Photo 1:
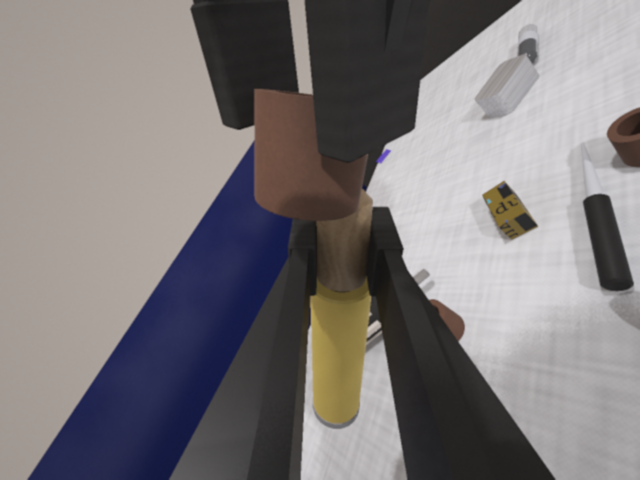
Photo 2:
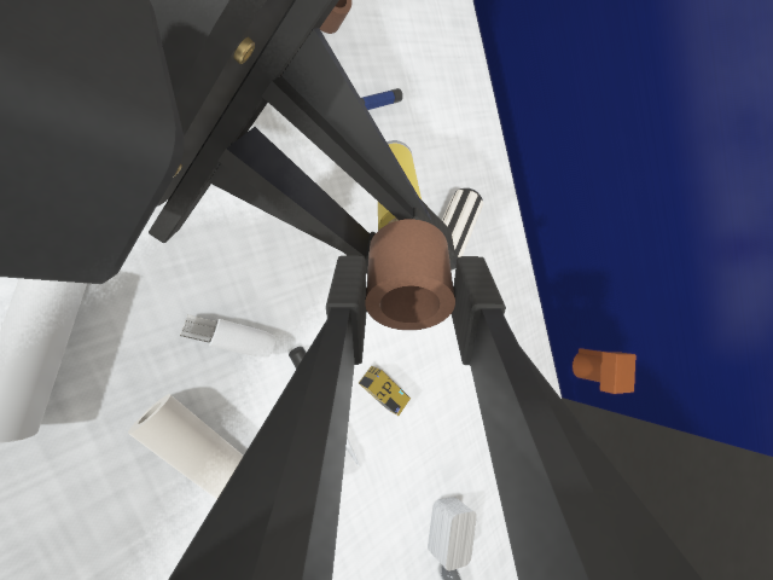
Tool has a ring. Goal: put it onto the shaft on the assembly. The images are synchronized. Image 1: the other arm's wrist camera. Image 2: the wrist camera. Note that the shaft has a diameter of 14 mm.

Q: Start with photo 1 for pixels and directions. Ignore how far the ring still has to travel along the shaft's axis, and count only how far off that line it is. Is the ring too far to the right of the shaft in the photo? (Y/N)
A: N
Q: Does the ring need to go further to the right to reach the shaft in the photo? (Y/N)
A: Y
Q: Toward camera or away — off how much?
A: 10.2 mm toward the camera.
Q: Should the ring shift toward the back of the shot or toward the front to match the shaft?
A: Toward the back
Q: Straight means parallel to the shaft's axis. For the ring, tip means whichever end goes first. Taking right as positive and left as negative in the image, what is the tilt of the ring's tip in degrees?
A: -6°
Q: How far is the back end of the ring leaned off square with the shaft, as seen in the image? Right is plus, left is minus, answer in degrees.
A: 6°
